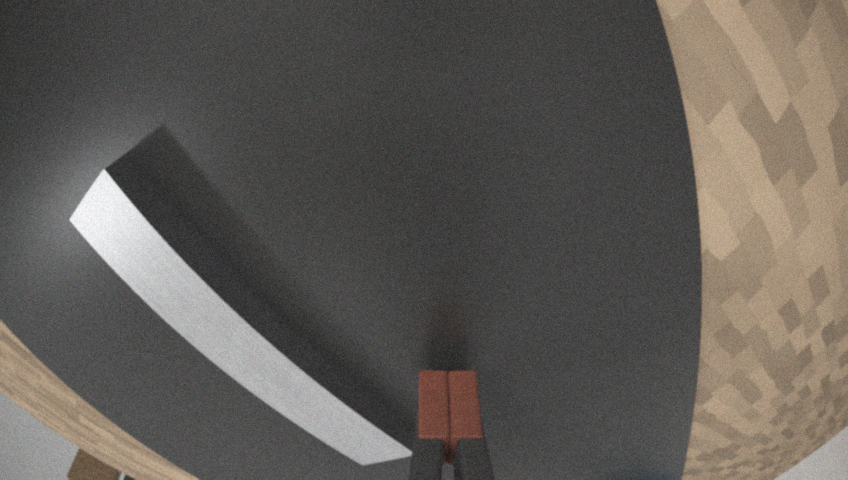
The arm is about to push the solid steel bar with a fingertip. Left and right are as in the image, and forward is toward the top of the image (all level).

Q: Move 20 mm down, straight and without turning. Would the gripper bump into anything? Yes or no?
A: Yes

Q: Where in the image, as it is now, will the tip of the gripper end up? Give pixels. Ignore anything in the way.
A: (444, 346)
